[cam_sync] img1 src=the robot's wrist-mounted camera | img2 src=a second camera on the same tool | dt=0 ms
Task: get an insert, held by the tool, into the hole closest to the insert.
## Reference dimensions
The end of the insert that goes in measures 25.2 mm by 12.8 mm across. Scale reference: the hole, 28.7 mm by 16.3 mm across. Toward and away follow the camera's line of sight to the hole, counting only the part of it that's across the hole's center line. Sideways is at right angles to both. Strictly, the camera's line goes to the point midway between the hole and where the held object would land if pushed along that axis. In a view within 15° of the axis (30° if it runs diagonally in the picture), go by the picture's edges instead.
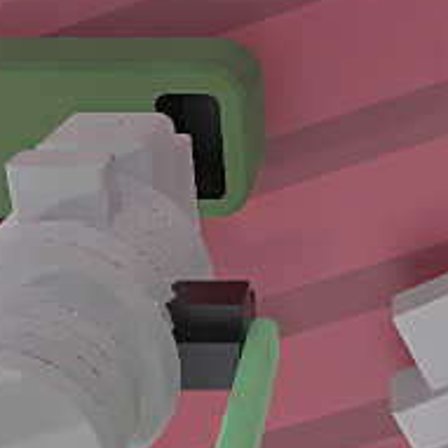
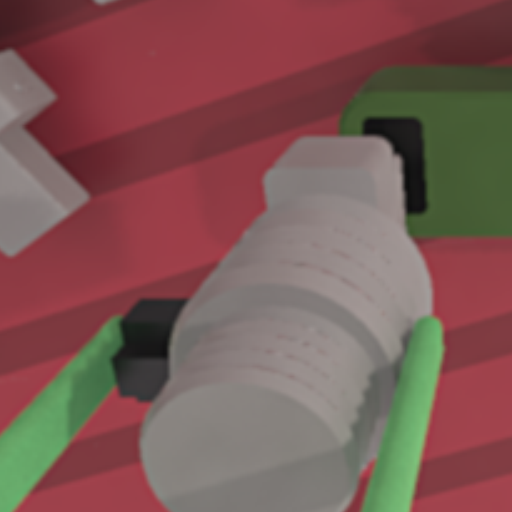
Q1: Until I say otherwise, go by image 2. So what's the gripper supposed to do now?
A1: It's lined up and straight, so guide it straight in.
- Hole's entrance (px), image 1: [191, 148]
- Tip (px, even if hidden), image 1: [168, 183]
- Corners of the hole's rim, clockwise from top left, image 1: [153, 94], [219, 94], [227, 199], [165, 199]
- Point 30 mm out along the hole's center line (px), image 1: [162, 194]
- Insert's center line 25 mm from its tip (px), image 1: [138, 231]
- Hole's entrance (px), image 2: [395, 167]
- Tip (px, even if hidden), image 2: [378, 201]
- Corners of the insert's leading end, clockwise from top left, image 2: [348, 155], [399, 155], [406, 246], [357, 246]
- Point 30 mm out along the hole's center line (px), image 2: [373, 212]
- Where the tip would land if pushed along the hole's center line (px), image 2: [395, 167]
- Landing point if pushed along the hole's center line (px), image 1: [191, 148]
